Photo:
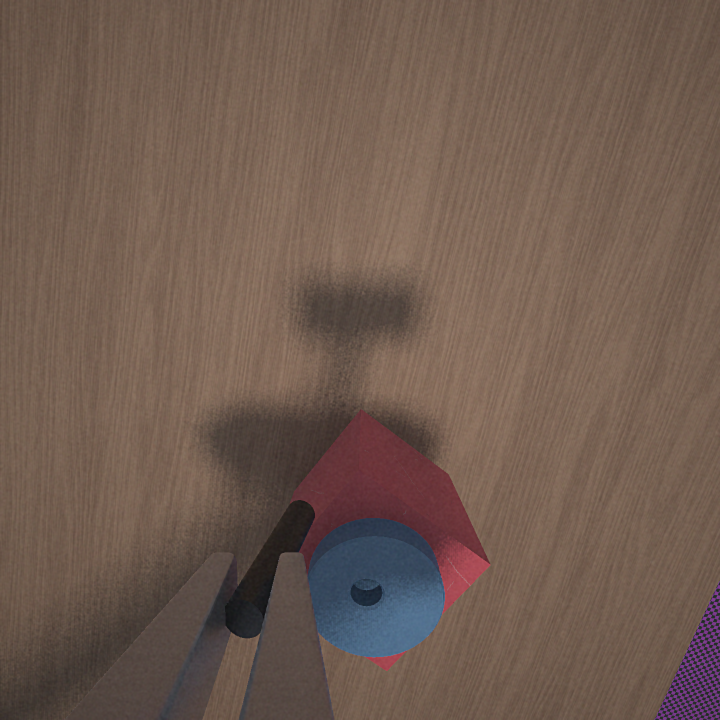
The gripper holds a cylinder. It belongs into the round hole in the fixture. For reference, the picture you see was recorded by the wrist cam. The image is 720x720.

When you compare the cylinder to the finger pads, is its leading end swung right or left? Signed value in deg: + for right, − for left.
11
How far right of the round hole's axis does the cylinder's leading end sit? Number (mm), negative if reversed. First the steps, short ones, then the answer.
Leading end at [300, 513], round hole at [366, 594]
Gap along the axis ≈ 10.1 mm
Pushed straight in, it lands at [306, 494]
Its miss has a component of 70.5 px left
Scale that way ≈ 3.04 px/mm
Offset = 70.5 / 3.04 = 23.2 mm
Answer: -23.2
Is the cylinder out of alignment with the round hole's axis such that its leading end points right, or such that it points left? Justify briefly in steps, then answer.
Leading end at [300, 513]
30 mm back along its center line: [255, 596]
If it were straight, that would be at [274, 602]
The difference has a component of 20.4 px left
At about 4.82 px/mm, that's 20.4 / 4.82 = 4.2 mm
Its tail end leans asin(4.2 / 30) = 8° that way, so its leading end points right
Answer: Right
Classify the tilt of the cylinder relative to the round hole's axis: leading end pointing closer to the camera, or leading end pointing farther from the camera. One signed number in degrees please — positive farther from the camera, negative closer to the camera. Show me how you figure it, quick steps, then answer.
Leading end at [300, 513]
30 mm back along its center line: [255, 596]
If it were straight, that would be at [274, 602]
The difference has a component of 2.3 px closer to the camera
At about 4.1 px/mm, that's 2.3 / 4.1 = 0.6 mm
Its tail end leans asin(0.6 / 30) = 1° that way, so its leading end points farther from the camera
Answer: 1
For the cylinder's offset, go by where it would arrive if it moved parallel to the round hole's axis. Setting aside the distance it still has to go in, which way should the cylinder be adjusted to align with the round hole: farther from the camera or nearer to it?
Farther
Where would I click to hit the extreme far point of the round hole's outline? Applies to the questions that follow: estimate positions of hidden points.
[364, 608]
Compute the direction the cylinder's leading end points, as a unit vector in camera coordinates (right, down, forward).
[0.15, -0.15, 0.98]
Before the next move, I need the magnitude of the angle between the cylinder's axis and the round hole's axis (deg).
8°
